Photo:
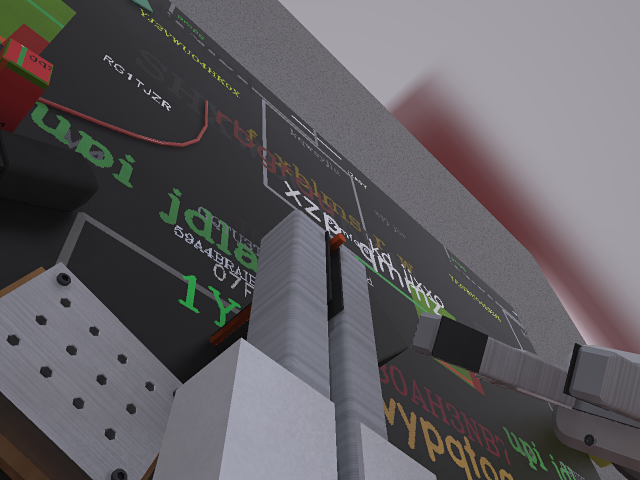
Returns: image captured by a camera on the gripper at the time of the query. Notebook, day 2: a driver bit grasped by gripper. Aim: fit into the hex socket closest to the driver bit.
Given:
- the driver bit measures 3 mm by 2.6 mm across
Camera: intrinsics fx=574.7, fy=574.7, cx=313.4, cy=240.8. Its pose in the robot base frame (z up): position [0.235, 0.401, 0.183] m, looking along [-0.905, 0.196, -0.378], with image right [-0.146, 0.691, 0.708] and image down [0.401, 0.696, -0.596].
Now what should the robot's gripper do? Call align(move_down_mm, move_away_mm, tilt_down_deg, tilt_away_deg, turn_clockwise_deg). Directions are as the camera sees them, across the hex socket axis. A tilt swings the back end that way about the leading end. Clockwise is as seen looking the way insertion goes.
align(-0.1, 0.0, 0, -1, 17)
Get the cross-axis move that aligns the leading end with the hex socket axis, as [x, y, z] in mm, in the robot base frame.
[0.0, -0.1, 0.0]
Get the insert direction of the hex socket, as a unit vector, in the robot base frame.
[0.00, 0.00, -1.00]
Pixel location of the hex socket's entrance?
(131, 408)
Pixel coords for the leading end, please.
(213, 341)
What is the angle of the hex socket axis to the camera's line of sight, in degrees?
45°
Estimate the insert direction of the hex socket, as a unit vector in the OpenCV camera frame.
[-0.71, 0.60, 0.38]
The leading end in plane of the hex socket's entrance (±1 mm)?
No
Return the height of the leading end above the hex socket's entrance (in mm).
39 mm
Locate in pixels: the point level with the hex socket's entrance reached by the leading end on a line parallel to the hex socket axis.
(131, 408)
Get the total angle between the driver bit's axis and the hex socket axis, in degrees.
1°
